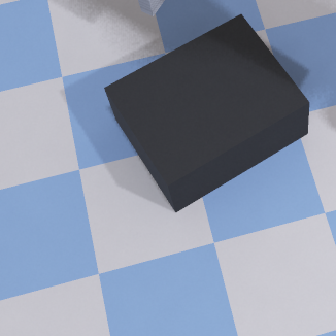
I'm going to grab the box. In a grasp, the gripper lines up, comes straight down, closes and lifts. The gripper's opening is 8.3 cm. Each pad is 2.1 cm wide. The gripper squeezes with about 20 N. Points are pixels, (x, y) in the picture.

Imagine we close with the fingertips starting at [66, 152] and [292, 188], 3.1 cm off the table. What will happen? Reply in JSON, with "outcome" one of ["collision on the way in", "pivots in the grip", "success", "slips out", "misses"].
{"outcome": "misses"}
